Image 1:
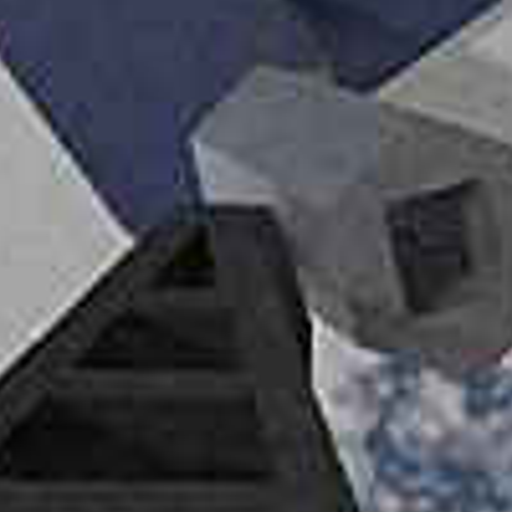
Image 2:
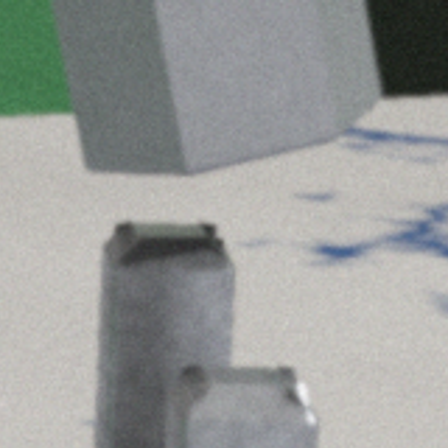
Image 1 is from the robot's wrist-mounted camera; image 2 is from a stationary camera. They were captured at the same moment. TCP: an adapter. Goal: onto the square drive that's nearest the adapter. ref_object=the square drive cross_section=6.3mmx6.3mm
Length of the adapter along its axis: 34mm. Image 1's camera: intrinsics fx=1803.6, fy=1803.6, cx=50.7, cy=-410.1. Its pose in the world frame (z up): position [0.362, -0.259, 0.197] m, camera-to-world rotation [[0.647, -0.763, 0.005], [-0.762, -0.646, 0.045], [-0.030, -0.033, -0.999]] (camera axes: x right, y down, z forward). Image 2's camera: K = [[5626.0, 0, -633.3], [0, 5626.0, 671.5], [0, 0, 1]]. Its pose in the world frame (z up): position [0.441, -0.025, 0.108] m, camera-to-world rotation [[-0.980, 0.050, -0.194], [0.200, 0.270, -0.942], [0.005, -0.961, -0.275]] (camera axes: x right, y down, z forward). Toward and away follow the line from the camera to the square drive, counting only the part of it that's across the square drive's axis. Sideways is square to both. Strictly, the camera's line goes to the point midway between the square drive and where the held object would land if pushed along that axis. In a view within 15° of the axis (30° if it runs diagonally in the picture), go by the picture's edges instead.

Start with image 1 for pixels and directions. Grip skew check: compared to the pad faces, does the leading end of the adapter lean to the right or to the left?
Left
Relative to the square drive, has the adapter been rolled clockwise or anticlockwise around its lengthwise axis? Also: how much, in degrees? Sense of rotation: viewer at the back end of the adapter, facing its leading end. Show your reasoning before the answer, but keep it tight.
Across its leading end, its midline runs from (261, 68) to (306, 259)
Matched to the square drive, that would run from (227, 85) to (340, 241)
So it's rolled about 24° clockwise
Final answer: Clockwise, 24°
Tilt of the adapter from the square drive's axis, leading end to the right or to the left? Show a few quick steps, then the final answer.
Leading end at (283, 163)
30 mm back along its center line: (423, 235)
If it were straight, that would be at (332, 303)
The difference has a component of 110.0 px to the right
At about 16.36 px/mm, that's 110.0 / 16.36 = 6.7 mm
Its back end leans asin(6.7 / 30) = 13° that way, so its leading end points to the left
Final answer: Left
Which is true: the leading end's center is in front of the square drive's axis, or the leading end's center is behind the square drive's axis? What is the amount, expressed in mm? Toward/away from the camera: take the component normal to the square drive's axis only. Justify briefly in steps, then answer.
Image 1: leading end at (283, 163), square drive at (310, 125)
Image 2: leading end at (234, 139), square drive at (169, 229)
Let g be the gap along the axis, d the offset away from image 1's camera, and s the offset to the right in image 1
s ≈ -3.0 mm
In image 1 it looks 1.8 mm out along the axis: 0.27 g + 0.96 d + 0.04 s = 1.8
In image 2 it looks 4.8 mm out along the axis: 0.98 g + 0.19 d + 0.03 s = 4.8
Solving: g = 4.9 mm, d = 0.6 mm
Final answer: Behind, 0.6 mm
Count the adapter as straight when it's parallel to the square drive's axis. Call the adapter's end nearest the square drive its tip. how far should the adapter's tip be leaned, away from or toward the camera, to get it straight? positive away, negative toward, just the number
-3°
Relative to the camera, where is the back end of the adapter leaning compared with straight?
Toward the camera
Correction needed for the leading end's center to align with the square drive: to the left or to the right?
Right
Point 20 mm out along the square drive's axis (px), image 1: (343, 201)
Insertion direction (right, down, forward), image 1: [0.03, 0.03, 1.00]
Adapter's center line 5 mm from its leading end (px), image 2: (216, 44)
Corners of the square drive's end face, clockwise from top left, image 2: (114, 219), (214, 220), (225, 240), (124, 239)
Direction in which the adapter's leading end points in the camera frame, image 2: [0.22, 0.94, 0.25]
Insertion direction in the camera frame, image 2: [-0.01, 0.96, 0.27]
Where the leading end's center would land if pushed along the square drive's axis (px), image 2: (230, 231)
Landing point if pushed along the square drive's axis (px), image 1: (278, 146)
